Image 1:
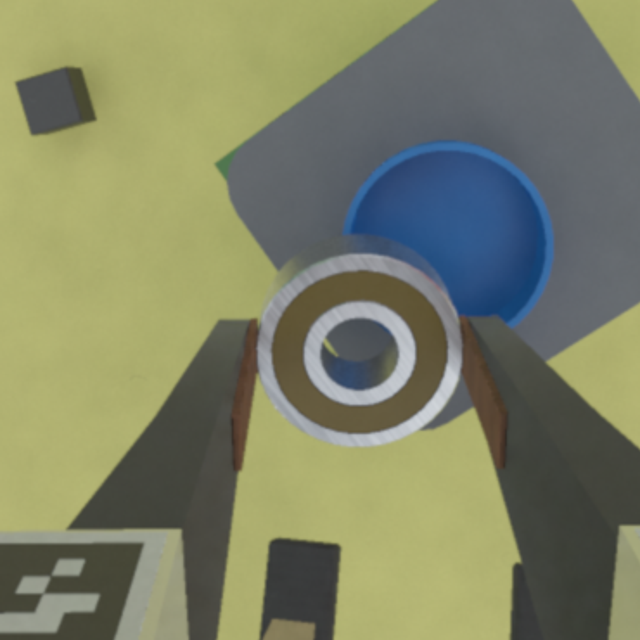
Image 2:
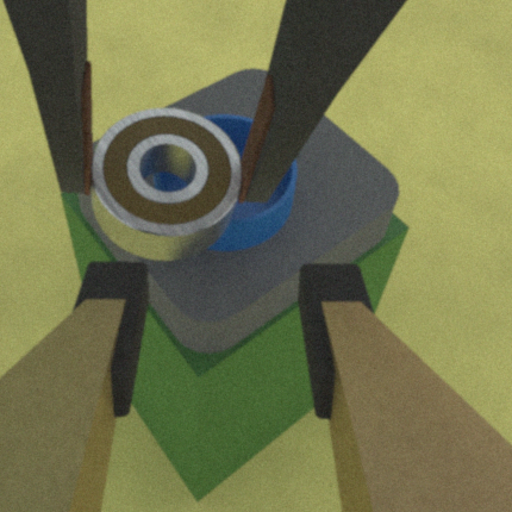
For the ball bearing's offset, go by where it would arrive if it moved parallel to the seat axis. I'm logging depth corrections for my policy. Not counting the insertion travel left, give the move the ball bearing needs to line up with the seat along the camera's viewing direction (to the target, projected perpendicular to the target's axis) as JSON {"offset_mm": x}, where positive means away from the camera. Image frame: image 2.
{"offset_mm": 13}
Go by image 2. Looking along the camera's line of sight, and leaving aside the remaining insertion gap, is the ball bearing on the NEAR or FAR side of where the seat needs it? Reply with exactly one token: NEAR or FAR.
NEAR
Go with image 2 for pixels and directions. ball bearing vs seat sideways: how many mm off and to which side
15 mm, left
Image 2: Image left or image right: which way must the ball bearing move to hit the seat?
Image right
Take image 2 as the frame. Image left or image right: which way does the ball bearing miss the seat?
Image left
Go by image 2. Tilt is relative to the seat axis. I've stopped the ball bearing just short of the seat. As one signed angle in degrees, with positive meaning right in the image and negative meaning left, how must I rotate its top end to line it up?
-6°
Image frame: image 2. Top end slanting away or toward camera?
toward
